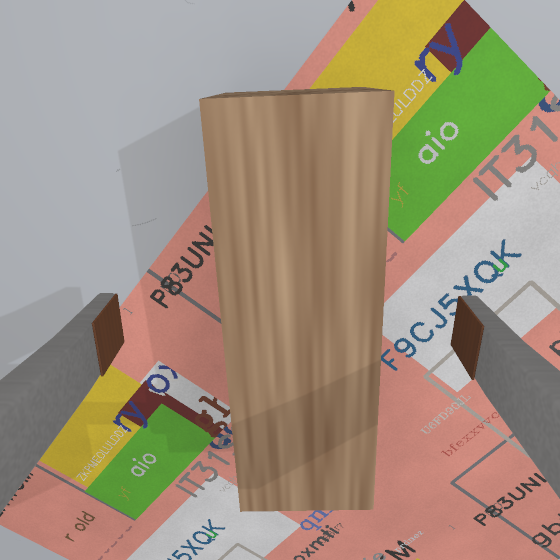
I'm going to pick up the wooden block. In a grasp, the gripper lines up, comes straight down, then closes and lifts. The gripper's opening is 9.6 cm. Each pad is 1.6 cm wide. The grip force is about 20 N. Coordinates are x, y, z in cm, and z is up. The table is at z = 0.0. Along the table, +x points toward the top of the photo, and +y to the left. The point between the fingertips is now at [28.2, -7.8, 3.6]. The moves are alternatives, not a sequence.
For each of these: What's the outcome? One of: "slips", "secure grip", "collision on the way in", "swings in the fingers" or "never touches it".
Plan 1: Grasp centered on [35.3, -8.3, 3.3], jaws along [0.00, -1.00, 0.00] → never touches it
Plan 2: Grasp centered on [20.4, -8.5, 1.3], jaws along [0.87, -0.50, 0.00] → collision on the way in
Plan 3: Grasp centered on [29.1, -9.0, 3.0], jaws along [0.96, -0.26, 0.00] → collision on the way in
